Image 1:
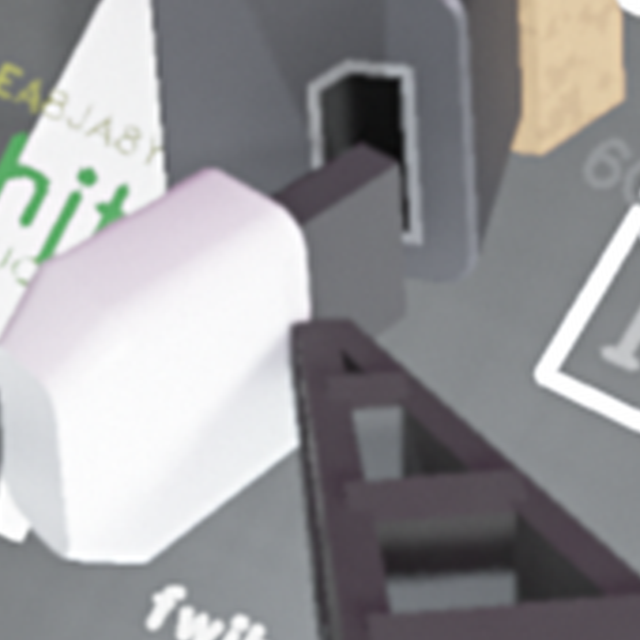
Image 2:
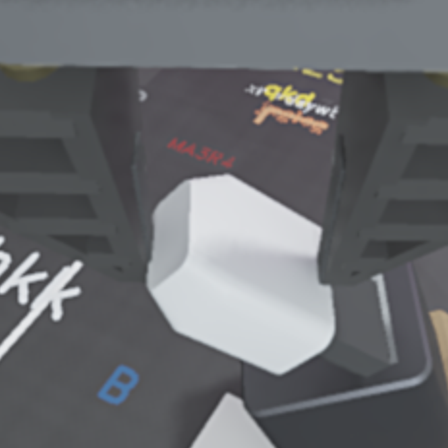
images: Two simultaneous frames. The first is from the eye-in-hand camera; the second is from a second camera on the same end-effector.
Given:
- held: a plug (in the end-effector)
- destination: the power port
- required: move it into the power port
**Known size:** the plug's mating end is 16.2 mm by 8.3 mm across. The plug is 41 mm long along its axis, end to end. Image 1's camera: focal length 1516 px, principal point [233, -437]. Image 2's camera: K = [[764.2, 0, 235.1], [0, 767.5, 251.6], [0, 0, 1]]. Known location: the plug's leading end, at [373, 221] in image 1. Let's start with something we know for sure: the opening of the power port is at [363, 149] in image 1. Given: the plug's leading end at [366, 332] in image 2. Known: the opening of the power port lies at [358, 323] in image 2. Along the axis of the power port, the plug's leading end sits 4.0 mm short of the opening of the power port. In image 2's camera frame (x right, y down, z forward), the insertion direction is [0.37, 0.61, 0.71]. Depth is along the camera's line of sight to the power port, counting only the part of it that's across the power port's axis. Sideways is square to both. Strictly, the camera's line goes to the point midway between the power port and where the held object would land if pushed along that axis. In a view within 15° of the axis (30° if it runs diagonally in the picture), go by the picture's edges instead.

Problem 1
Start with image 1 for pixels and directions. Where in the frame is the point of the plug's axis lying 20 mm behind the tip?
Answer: [221, 322]
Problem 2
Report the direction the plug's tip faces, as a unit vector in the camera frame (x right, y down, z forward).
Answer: [0.74, -0.17, 0.65]
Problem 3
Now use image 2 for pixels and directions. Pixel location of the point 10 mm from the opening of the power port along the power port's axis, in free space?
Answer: [343, 290]
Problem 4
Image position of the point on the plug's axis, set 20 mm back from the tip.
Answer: [278, 288]
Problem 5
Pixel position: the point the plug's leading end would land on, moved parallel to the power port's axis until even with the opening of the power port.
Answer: [372, 345]
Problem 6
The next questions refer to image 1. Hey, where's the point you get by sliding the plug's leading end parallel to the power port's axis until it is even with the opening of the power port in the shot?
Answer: [383, 199]
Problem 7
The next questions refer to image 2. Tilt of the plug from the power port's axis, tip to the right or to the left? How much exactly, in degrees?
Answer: 28° right
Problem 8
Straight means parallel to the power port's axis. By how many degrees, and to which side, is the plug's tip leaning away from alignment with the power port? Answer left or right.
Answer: 28 degrees, right
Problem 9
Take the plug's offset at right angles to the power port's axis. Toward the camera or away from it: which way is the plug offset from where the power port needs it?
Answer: Toward
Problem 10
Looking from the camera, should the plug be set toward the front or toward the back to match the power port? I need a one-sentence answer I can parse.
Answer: It should be set toward the back.
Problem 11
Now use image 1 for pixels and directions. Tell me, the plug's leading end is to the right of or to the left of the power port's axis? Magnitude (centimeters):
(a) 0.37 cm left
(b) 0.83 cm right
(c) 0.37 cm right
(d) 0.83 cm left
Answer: c
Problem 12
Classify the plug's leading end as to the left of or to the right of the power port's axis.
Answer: Right
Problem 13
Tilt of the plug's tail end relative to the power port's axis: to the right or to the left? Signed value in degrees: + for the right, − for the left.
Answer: -25
